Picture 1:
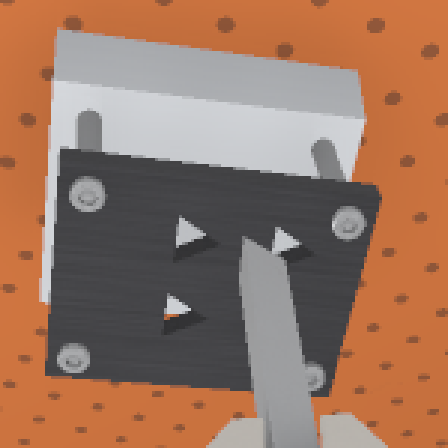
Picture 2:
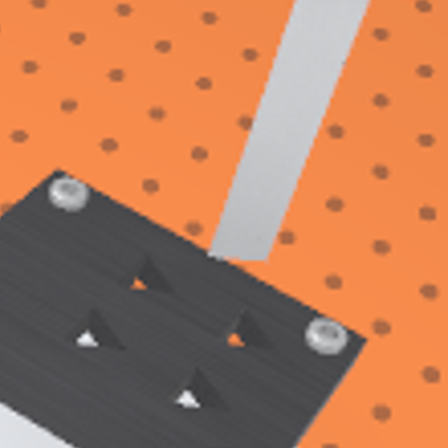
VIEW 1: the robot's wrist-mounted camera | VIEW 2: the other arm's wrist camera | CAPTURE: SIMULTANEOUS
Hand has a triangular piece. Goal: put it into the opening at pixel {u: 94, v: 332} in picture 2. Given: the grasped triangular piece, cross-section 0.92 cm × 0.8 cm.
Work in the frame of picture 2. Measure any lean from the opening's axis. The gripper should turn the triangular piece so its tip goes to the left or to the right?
So the tip goes to the left.
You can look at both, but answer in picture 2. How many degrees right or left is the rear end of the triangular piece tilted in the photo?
2° left.
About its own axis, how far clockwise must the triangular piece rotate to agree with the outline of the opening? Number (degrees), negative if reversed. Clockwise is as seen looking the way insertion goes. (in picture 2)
4
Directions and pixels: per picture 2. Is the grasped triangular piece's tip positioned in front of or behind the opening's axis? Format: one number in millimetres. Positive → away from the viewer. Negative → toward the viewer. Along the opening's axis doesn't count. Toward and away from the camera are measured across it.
17.0
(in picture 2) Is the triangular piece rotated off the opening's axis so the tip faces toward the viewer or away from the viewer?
Away
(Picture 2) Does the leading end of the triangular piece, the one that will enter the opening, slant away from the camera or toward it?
away
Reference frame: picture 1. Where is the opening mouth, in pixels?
(179, 316)
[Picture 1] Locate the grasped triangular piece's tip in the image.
(255, 257)
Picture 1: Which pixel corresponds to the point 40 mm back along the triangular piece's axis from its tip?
(277, 404)
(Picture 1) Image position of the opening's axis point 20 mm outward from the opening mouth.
(185, 376)
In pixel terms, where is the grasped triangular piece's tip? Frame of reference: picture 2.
(234, 248)
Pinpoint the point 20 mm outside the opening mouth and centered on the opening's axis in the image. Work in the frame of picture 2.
(125, 230)
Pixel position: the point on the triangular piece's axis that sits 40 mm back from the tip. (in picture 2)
(316, 20)
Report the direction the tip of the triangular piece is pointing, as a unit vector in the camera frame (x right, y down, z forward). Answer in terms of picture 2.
[-0.13, 0.59, 0.80]
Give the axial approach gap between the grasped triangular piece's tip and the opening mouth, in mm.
10.2 mm
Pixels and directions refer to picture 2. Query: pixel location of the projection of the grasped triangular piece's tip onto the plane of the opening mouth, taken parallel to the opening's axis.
(214, 297)
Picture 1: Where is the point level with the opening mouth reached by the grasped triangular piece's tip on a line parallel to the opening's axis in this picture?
(249, 229)
